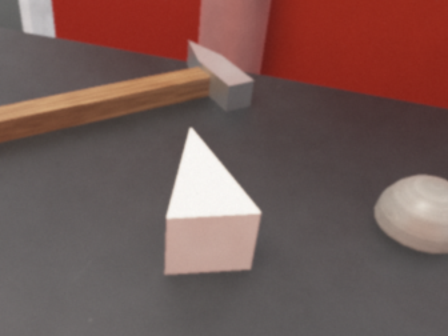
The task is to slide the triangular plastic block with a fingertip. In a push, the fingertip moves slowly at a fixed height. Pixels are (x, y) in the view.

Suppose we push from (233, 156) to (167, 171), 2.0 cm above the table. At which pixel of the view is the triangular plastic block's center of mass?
(202, 210)

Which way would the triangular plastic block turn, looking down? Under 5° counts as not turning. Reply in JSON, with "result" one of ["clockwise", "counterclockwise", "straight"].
{"result": "counterclockwise"}
